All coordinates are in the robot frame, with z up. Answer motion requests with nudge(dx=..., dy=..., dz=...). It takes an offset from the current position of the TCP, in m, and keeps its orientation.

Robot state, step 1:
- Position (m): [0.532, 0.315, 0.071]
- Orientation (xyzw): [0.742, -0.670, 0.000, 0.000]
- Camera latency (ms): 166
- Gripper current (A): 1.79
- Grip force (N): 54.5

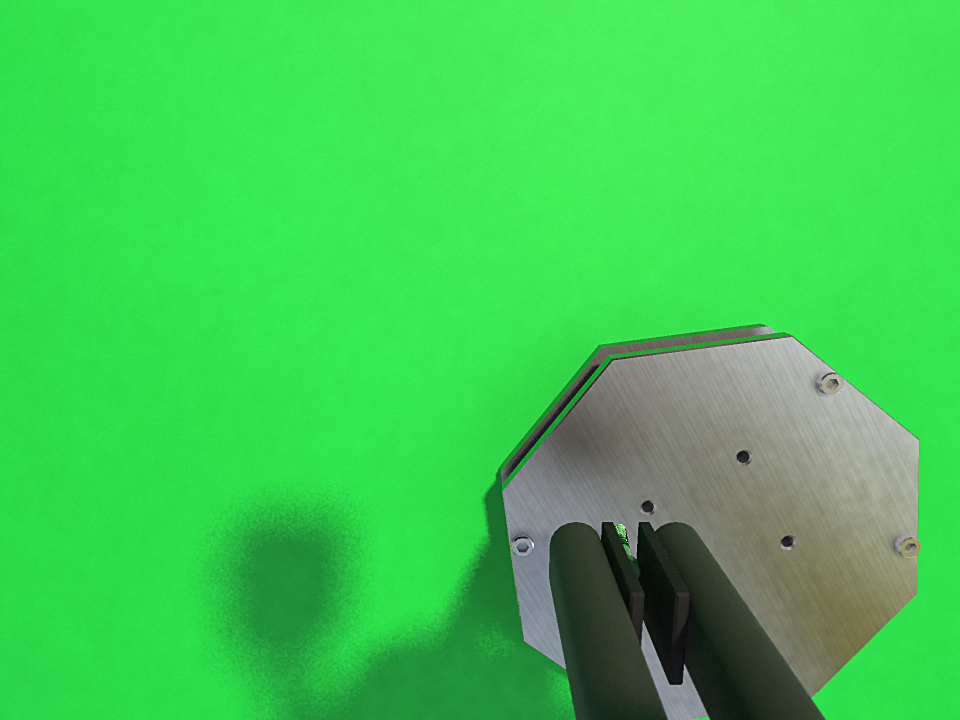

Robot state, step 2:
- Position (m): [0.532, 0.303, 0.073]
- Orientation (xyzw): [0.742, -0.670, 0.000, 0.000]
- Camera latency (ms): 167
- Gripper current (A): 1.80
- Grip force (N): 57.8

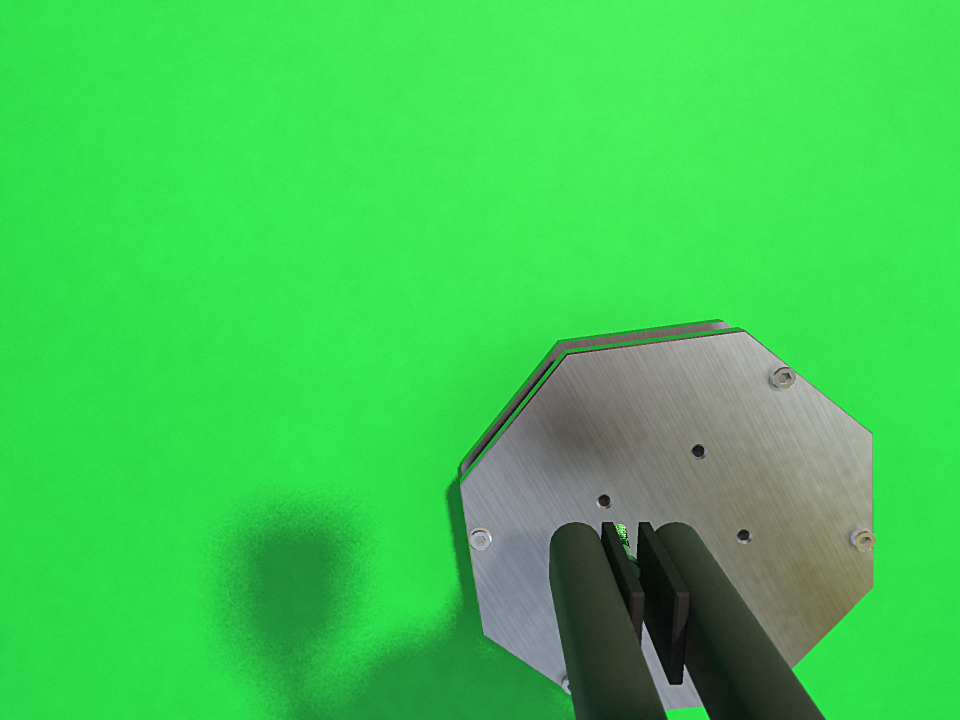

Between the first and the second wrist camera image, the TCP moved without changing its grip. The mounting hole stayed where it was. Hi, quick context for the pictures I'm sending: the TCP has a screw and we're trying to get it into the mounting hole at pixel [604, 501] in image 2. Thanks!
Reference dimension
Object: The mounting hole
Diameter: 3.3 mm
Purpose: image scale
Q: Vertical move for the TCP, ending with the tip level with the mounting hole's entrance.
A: nudge(dx=0.000, dy=0.000, dz=-0.018)
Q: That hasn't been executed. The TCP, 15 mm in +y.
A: nudge(dx=0.000, dy=0.015, dz=0.000)
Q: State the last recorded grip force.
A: 57.8 N
